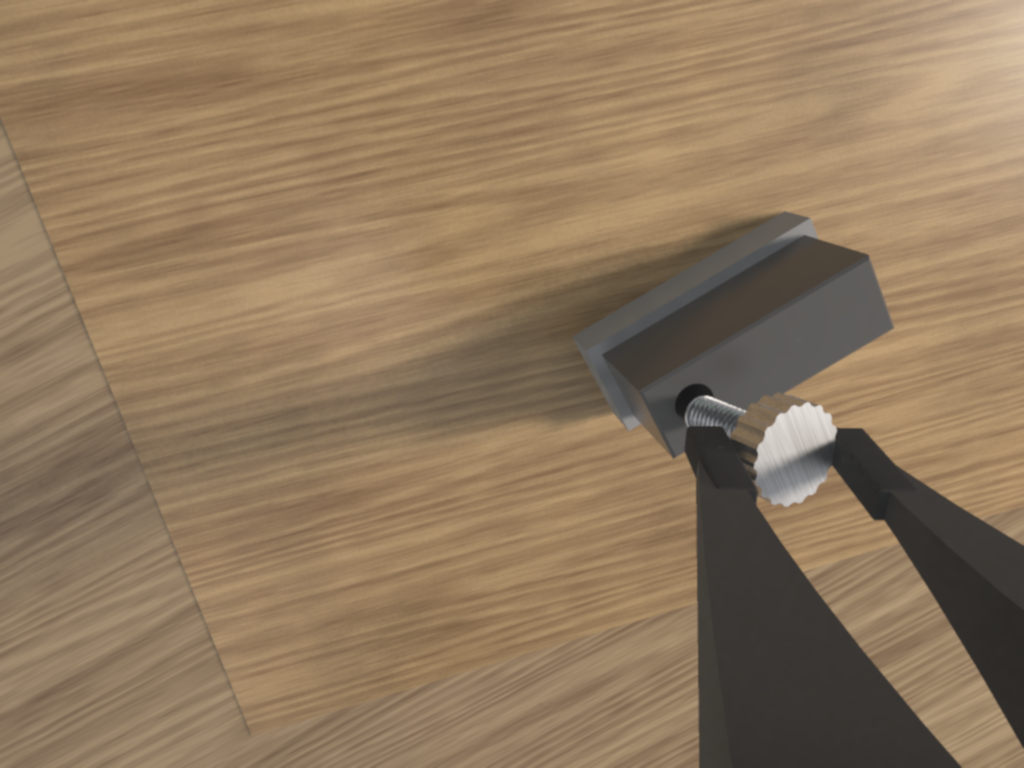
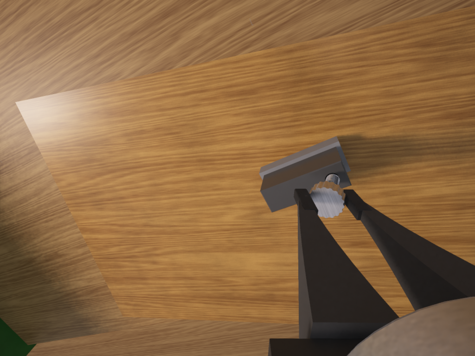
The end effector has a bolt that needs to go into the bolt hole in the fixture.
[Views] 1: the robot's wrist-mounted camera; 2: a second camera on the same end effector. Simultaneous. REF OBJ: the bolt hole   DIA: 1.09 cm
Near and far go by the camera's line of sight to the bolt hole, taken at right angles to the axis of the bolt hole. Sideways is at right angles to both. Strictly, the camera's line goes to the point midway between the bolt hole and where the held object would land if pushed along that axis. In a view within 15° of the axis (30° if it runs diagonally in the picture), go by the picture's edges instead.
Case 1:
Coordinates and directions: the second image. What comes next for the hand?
Tilt the bolt's rear end 15° right, pivoting on its tip. Move the bolt 1 mm left and 1 mm farther from the camera. Then guide it straight in.
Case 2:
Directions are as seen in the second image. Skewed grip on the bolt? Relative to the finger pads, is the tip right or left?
Right
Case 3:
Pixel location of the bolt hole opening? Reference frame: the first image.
(694, 403)
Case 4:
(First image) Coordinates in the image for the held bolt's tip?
(699, 413)
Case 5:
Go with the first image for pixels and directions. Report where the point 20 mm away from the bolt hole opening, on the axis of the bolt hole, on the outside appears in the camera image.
(728, 432)
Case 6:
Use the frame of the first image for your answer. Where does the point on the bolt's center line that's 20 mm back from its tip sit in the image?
(753, 436)
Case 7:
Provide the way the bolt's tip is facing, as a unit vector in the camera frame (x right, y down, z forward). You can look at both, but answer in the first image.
[-0.43, -0.25, 0.87]
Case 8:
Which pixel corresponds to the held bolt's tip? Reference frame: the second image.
(333, 179)
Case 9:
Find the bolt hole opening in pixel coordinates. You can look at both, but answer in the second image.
(332, 179)
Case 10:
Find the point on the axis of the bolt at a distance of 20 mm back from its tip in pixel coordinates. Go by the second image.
(328, 192)
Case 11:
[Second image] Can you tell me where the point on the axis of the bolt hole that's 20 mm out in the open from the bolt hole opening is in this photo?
(335, 191)
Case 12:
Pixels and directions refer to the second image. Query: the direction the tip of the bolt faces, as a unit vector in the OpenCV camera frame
[0.43, -0.45, 0.78]
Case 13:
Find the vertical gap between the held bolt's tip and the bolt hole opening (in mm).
4
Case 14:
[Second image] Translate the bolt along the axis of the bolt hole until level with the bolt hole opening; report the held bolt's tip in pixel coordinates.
(332, 177)
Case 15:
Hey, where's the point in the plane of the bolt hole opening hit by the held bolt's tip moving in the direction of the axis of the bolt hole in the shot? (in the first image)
(694, 408)
